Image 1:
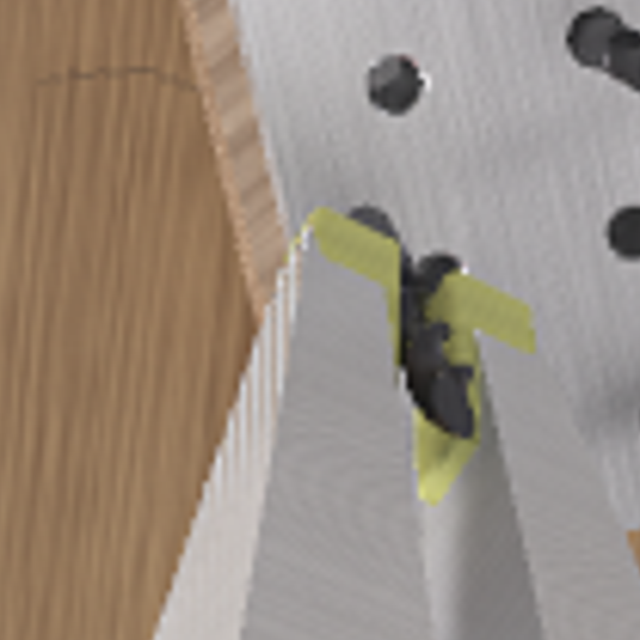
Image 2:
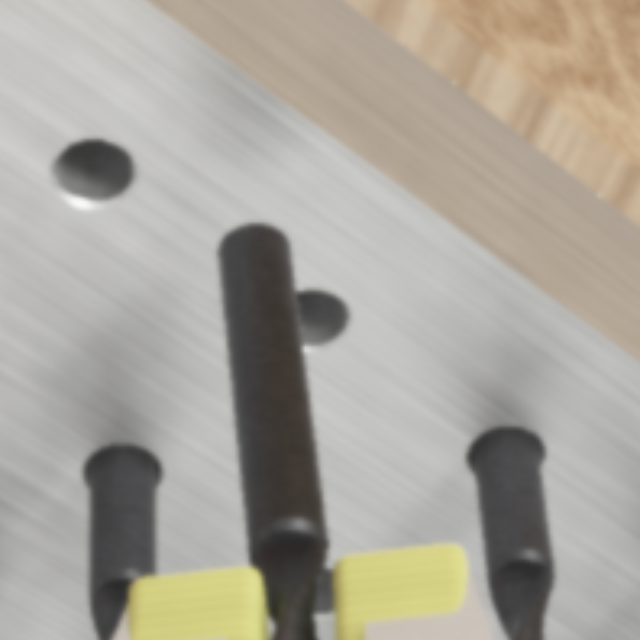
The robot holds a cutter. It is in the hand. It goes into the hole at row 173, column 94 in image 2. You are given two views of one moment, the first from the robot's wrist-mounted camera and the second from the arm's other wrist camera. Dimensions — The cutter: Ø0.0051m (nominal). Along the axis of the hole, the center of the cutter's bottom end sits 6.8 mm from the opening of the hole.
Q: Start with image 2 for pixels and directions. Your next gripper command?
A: Tilt the cutter's rear end 3° to the left, pivoting on its leading end. Shift the cutter 10.9 mm to the left and 1.0 mm toward the viewer. Then push it straight in.
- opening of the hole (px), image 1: (438, 281)
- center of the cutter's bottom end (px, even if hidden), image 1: (366, 230)
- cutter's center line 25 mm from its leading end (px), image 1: (393, 285)
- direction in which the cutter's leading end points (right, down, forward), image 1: [-0.13, -0.20, 0.97]
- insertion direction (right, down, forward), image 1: [-0.17, -0.22, 0.96]
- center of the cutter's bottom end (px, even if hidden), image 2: (253, 246)
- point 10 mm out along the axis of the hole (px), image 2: (93, 268)
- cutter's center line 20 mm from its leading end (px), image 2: (277, 450)
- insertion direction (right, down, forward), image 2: [-0.05, -0.72, 0.69]
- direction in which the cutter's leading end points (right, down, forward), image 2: [-0.10, -0.72, 0.69]
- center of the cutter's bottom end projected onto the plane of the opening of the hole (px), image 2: (250, 183)
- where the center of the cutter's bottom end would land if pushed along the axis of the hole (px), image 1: (357, 215)
